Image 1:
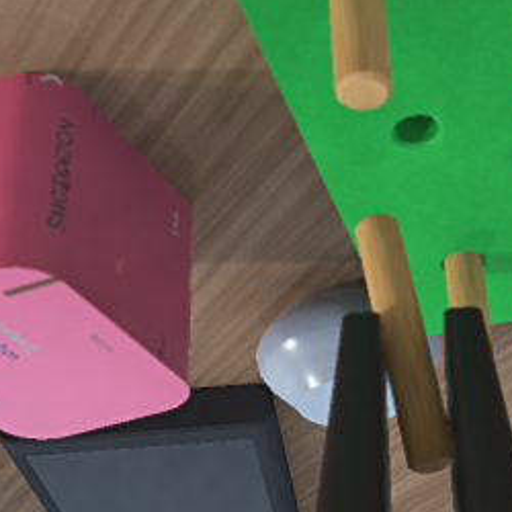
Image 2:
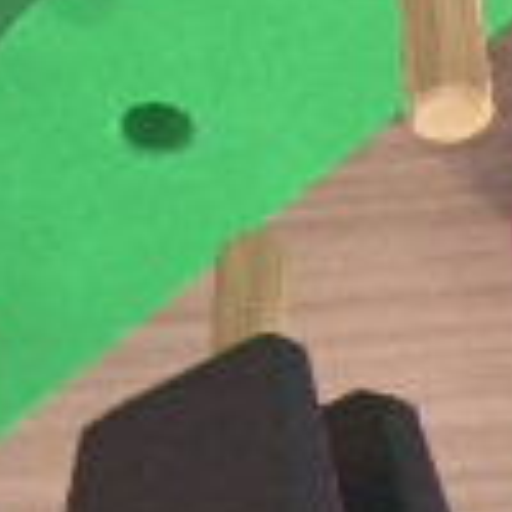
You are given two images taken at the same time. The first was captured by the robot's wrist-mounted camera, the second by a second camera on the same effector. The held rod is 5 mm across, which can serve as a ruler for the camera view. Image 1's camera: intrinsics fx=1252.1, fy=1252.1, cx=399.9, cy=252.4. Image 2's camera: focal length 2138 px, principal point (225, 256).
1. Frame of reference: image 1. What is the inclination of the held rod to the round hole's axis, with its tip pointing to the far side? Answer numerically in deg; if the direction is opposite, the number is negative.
-1

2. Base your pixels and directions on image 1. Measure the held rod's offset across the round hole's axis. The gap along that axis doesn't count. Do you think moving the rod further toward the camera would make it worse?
No

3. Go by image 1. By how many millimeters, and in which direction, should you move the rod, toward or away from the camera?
3.9 mm toward the camera
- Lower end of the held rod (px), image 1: (376, 224)
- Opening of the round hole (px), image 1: (417, 132)
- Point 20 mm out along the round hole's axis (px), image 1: (433, 280)
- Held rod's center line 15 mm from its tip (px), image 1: (403, 339)
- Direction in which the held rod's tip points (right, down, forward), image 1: [-0.20, -0.83, 0.53]
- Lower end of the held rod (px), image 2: (253, 250)
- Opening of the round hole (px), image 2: (154, 130)
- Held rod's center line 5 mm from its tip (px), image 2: (250, 306)
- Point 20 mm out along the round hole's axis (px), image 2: (154, 373)
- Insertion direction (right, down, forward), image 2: [-0.02, -0.81, 0.58]
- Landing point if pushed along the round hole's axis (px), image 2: (249, 141)
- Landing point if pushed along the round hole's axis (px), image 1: (371, 157)

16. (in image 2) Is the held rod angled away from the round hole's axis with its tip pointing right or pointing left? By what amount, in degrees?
Right, 4°

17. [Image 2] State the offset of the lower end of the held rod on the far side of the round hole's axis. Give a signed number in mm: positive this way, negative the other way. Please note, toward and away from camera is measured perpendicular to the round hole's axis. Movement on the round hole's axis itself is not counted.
1.3

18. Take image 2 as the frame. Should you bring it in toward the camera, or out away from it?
In toward the camera
